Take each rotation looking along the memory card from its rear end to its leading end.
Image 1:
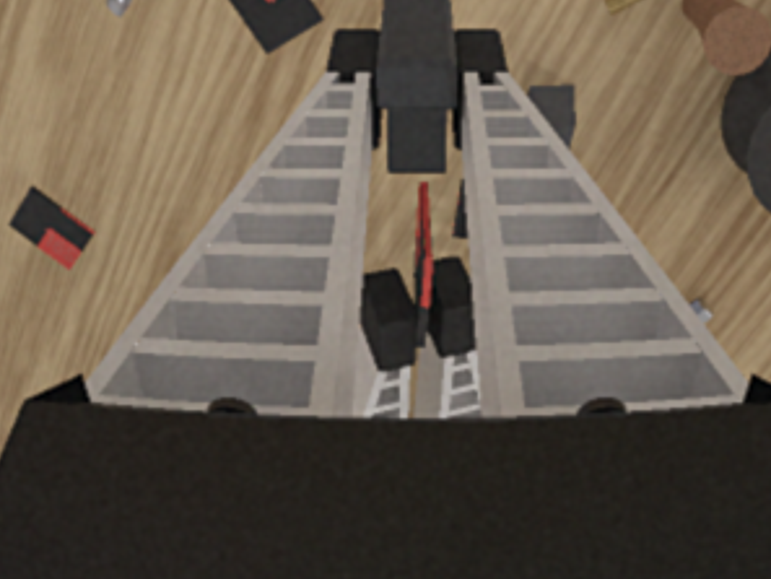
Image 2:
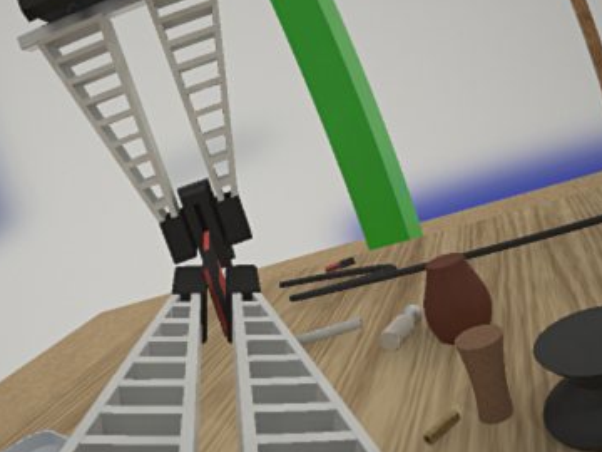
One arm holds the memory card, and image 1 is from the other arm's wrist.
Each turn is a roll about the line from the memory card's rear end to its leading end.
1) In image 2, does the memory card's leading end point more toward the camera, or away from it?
away

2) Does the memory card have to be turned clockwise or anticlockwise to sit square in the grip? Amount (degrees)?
clockwise, 16.1 deg
